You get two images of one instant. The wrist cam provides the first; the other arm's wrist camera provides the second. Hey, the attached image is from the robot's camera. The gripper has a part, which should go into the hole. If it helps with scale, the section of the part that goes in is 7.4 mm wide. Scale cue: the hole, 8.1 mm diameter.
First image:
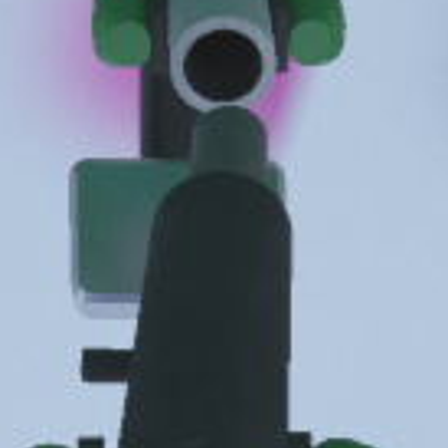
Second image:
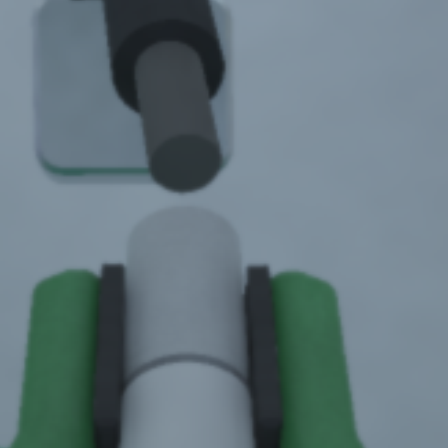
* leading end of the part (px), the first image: (230,138)
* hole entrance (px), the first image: (223,66)
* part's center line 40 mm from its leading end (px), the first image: (208,393)
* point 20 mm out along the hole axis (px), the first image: (233,174)
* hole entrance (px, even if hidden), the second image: (183,249)
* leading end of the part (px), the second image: (185,164)
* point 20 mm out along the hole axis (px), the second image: (181,122)
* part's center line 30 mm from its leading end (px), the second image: (157,14)
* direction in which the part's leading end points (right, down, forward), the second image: [0.11, 0.68, -0.72]
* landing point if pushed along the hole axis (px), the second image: (187,232)
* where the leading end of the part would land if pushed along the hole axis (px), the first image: (225,85)
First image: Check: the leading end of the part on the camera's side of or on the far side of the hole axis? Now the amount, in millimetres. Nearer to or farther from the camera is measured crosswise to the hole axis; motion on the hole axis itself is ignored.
far side, 2.2 mm
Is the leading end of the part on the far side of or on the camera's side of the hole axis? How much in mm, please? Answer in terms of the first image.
far side, 2.2 mm
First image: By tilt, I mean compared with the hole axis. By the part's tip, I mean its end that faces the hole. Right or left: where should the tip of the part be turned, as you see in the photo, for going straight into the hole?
left
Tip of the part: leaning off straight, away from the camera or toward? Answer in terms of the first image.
Away
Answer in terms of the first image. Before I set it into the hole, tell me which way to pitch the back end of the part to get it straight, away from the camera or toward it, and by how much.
Away from the camera by 3.1°
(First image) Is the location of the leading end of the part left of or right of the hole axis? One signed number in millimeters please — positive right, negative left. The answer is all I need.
0.0
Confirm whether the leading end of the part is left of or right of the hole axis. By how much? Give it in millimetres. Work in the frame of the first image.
0.0 mm
